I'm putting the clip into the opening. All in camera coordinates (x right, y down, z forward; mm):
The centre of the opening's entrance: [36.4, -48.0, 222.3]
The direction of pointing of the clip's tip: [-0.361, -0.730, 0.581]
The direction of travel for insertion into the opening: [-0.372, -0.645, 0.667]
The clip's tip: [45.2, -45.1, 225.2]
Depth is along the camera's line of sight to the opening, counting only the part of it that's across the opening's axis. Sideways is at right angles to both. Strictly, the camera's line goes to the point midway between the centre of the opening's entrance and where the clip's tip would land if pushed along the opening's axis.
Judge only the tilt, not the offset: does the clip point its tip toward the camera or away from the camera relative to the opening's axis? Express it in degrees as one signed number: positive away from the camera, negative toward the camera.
-4.8

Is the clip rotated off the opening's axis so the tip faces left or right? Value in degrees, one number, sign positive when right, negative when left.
5.1

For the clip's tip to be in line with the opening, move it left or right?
Left

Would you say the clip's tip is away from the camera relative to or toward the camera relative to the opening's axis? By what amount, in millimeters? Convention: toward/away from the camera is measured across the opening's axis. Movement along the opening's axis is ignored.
Away, 8.6 mm
